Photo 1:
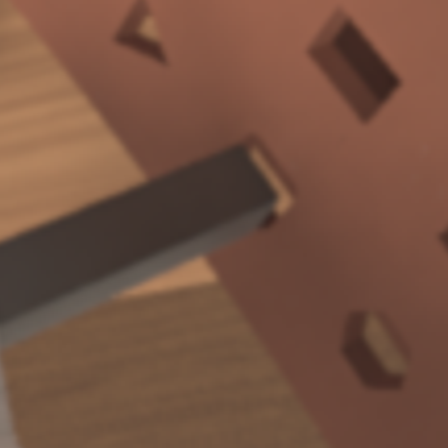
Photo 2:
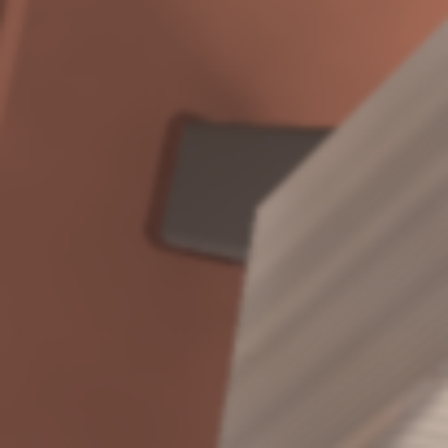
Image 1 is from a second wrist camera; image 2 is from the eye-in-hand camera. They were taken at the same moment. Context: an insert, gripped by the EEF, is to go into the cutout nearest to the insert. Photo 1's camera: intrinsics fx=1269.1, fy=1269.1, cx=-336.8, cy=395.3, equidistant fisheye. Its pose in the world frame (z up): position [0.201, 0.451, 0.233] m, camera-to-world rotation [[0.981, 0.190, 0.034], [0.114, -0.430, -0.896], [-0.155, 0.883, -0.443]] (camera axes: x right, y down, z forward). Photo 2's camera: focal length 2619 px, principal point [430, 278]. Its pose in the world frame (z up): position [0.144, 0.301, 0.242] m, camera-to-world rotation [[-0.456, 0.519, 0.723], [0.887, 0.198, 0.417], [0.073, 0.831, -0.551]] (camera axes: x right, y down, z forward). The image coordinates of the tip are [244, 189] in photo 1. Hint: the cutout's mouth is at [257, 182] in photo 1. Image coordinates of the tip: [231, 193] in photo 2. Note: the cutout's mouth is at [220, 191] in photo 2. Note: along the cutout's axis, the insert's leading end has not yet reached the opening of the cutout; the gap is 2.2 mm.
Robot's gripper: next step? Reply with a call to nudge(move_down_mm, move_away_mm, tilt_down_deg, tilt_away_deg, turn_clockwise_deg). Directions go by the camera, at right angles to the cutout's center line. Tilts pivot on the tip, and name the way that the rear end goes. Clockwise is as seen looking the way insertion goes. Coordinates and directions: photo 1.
nudge(-0.1, -0.1, 0, 0, 0)
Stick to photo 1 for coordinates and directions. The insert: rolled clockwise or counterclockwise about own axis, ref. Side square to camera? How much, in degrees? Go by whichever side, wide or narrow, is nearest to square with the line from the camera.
Counterclockwise, 18.8 degrees
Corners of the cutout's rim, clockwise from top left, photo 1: [252, 128], [300, 192], [261, 235], [216, 173]
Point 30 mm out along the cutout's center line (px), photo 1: [55, 270]
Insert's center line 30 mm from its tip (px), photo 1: [38, 278]
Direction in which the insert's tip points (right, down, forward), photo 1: [0.88, -0.37, 0.29]
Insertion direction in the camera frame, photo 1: [0.88, -0.37, 0.29]
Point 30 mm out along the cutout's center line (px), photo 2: [419, 214]
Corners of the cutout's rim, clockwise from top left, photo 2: [170, 106], [299, 138], [269, 273], [140, 245]
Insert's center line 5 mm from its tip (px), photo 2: [260, 196]
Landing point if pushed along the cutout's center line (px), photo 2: [219, 191]
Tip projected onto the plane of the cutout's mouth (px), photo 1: [257, 183]
